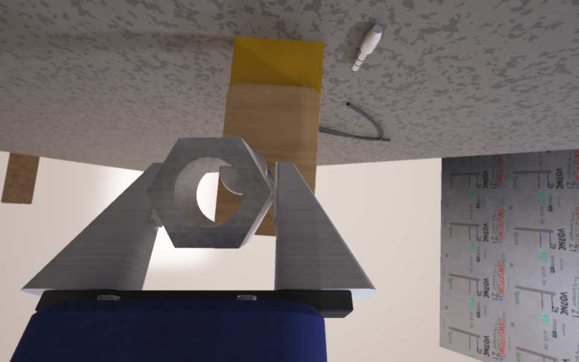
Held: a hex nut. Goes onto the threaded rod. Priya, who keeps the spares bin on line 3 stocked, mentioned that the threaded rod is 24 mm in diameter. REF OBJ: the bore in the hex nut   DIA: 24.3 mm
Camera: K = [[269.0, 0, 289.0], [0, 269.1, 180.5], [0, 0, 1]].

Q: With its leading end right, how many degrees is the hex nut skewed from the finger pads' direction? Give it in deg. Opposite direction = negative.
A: +3
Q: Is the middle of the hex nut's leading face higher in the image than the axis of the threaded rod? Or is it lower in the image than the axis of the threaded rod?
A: Lower
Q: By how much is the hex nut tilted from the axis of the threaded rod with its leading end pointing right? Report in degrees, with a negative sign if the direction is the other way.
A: +3
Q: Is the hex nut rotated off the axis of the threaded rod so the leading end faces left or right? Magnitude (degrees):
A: 3° right
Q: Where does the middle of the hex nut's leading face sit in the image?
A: (225, 194)
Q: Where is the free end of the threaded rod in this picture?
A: (243, 170)
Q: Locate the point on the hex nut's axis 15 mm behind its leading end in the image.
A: (213, 192)
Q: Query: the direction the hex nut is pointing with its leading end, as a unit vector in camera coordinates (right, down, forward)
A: [0.05, 0.09, 0.99]
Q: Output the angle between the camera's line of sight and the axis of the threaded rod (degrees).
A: 13
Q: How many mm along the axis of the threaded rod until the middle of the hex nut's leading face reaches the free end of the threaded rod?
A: Can't tell exactly when looking along the axis: roughly 9 to 23 mm. A look from the side would settle it.
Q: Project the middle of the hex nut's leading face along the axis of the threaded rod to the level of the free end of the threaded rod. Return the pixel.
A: (232, 196)
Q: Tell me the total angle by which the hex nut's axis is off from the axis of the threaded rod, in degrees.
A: 3
